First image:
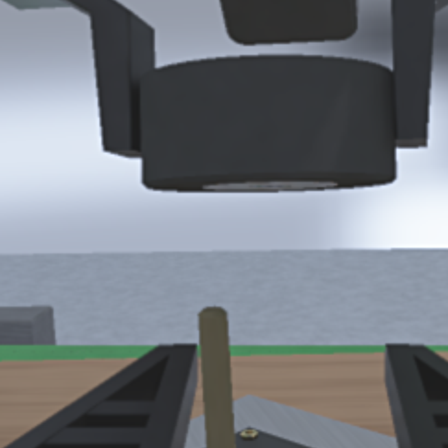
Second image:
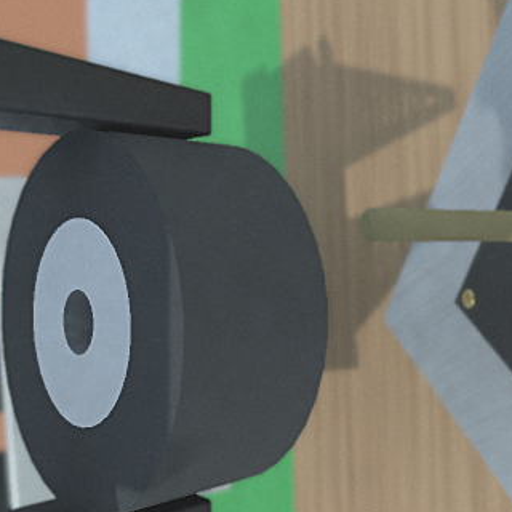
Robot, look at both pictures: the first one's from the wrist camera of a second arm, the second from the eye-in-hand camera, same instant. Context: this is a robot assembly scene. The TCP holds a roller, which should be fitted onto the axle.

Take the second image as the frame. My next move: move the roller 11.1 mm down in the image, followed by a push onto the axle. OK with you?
No. That move goes the wrong way. Tilt the roller's rear end 12 deg away from the camera, pivoting on its leading end. Shift the roller 11.1 mm up in the image. Then guide it straight on.
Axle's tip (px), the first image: (212, 309)
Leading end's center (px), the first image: (270, 186)
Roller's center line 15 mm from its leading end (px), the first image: (267, 97)
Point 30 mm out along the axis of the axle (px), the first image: (201, 135)
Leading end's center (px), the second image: (223, 310)
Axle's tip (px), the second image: (365, 224)
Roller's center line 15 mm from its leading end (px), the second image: (105, 319)
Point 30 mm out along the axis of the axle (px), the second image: (149, 222)
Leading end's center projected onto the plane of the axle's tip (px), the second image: (365, 301)
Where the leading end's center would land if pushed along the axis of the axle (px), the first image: (276, 308)
